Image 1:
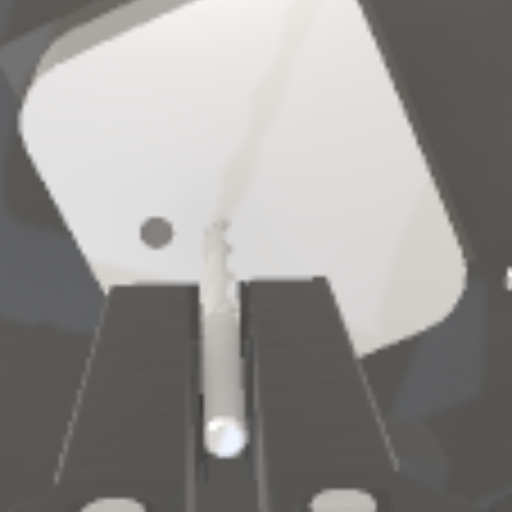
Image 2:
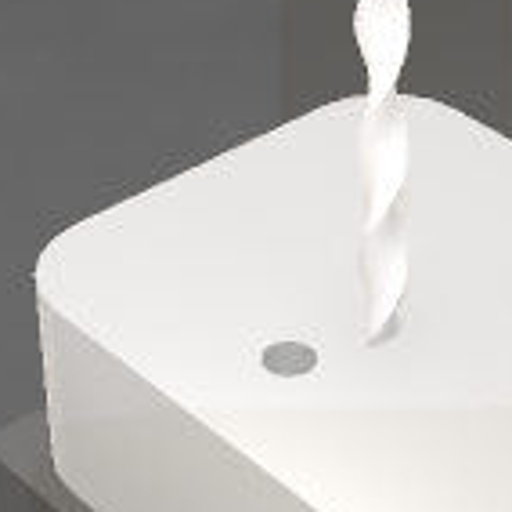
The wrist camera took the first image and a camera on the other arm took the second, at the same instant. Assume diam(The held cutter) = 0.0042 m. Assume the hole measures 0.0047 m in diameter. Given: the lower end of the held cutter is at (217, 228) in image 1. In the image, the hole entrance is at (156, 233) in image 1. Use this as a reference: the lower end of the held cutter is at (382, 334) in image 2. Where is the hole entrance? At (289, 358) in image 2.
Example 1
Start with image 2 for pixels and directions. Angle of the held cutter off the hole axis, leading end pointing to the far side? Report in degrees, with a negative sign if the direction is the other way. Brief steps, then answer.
Leading end at (382, 334)
20 mm back along its center line: (382, 123)
If it were straight, that would be at (389, 127)
The difference has a component of 4.5 px to the far side
At about 6.95 px/mm, that's 4.5 / 6.95 = 0.6 mm
Its tail end leans asin(0.6 / 20) = 2° that way, so its leading end points to the near side
Answer: -2
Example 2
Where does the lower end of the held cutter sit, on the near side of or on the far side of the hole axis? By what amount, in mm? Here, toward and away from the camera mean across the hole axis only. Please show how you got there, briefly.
Image 2: leading end at (382, 334), hole at (289, 358)
Image 1: leading end at (217, 228), hole at (156, 233)
Let g be the gap along the axis, d the offset away from image 2's camera, and s the offset to the right in image 2
s ≈ 7.7 mm
In image 2 it looks 2.0 mm out along the axis: 0.78 g + 0.62 d - 0.02 s = 2.0
In image 1 it looks -0.9 mm out along the axis: 0.36 g - 0.9 d + 0.24 s = -0.9
Solving: g = 0.3 mm, d = 3.2 mm
Answer: Far side, 3.2 mm
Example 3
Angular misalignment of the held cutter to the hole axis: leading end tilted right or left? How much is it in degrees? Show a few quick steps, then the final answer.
Leading end at (382, 334)
20 mm back along its center line: (382, 123)
If it were straight, that would be at (389, 127)
The difference has a component of 6.9 px left
At about 12.98 px/mm, that's 6.9 / 12.98 = 0.5 mm
Its tail end leans asin(0.5 / 20) = 1° that way, so its leading end points right
Answer: Right, 1 deg
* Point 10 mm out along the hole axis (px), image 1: (155, 260)
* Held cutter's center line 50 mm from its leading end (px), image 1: (222, 384)
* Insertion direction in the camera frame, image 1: [-0.06, -0.52, 0.85]
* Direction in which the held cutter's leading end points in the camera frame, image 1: [-0.05, -0.48, 0.87]
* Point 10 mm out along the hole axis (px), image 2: (288, 258)
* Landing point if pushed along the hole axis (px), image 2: (382, 336)
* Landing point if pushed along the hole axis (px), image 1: (216, 228)
